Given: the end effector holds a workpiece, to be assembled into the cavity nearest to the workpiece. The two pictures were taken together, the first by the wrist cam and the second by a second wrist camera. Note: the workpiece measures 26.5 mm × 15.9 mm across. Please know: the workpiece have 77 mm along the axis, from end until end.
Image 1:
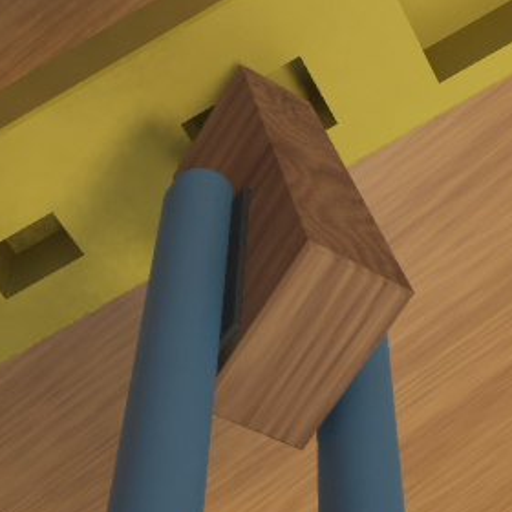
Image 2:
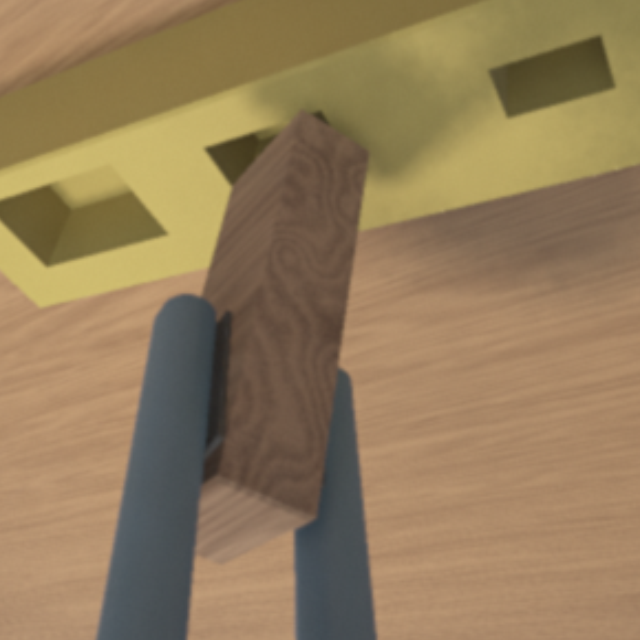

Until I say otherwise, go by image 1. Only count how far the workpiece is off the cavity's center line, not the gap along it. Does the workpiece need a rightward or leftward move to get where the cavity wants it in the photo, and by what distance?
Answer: Rightward, 4.6 mm

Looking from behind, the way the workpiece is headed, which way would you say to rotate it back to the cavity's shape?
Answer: Clockwise.

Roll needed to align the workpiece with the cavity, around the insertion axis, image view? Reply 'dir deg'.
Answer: cw 29.5

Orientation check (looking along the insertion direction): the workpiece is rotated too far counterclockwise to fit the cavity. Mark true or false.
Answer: True
